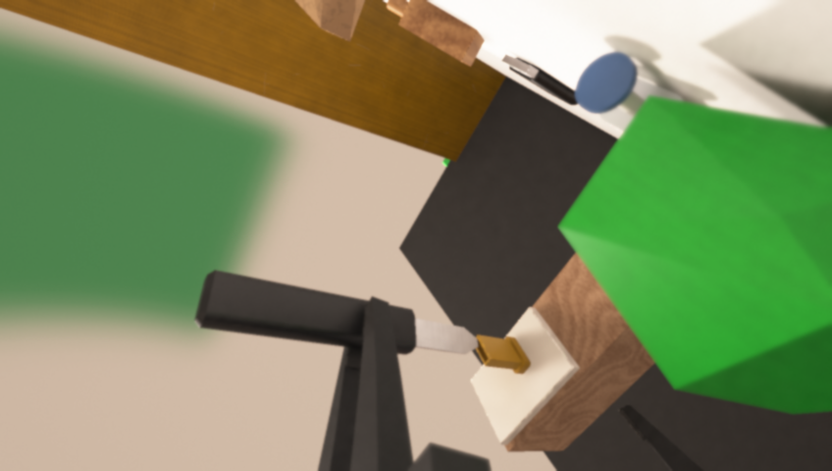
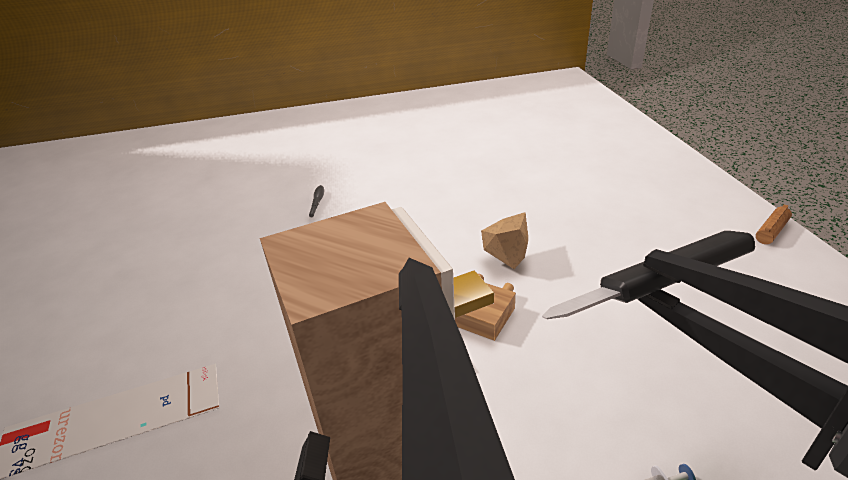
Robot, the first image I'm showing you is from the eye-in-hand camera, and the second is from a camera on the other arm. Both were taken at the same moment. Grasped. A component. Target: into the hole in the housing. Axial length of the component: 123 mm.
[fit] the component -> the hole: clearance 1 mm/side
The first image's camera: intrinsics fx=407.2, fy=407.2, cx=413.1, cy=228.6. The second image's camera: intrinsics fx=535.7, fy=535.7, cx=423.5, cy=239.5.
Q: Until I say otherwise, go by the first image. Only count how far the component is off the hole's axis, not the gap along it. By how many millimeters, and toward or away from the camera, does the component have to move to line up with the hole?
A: 22.4 mm away from the camera.

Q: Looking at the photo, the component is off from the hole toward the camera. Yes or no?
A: Yes

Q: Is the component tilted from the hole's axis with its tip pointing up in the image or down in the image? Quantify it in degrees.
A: 1° down

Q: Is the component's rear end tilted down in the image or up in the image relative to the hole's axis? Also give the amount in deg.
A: 1° up

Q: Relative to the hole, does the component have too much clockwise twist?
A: Yes.

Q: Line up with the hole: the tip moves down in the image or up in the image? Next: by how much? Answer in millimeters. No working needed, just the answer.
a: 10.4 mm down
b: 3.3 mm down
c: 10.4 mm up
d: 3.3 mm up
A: b

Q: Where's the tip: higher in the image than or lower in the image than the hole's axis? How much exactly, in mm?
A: 3.3 mm higher

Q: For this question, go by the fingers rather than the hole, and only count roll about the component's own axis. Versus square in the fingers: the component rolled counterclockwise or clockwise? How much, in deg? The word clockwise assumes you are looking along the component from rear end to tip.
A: 26° clockwise

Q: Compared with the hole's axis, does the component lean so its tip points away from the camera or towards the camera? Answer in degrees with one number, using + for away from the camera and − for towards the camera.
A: 0
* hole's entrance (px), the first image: (481, 350)
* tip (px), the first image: (477, 342)
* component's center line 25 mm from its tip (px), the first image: (435, 336)
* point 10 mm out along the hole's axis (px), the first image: (467, 348)
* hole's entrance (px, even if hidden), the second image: (484, 286)
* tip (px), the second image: (544, 317)
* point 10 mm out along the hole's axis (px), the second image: (504, 278)
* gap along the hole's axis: 23.0 mm
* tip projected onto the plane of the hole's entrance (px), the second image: (500, 335)
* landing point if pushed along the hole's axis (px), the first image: (511, 347)

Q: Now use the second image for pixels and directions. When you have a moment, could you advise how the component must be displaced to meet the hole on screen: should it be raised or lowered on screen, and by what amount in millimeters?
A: Raised, 22.2 mm

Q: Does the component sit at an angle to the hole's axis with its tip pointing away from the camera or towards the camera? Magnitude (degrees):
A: 1° towards
